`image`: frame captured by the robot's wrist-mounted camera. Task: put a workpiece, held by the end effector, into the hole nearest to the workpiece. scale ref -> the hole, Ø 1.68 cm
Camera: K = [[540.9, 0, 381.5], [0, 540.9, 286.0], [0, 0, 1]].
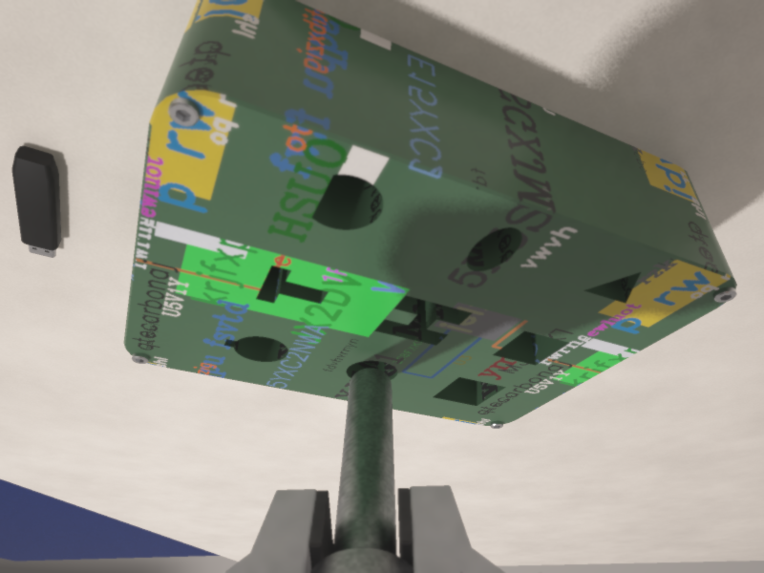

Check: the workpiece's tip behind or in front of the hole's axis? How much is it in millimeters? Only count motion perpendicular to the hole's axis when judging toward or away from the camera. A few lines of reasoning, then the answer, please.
Tip at (370, 383), hole at (372, 372)
Gap along the axis ≈ 5.5 mm
Pushed straight in, it lands at (371, 367)
Its miss has a component of 4.9 px toward the viewer
Scale that way ≈ 1.37 px/mm
Offset = 4.9 / 1.37 = 3.6 mm
Answer: In front, 3.6 mm
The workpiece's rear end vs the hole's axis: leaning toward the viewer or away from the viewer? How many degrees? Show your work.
If it were straight, the workpiece would be seen about 65° from end-on
It's seen about 33° from end-on
Its rear end leans 65 - 33 = 32° toward the viewer, so its tip points away from the viewer
Answer: Toward, 32°
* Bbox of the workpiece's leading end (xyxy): [355, 369, 386, 396]
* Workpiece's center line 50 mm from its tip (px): (366, 502)
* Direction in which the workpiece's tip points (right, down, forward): [0.00, -0.38, 0.92]
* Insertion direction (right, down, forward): [0.01, -0.82, 0.57]
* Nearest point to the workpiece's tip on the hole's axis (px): (371, 388)
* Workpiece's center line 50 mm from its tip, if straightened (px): (366, 559)
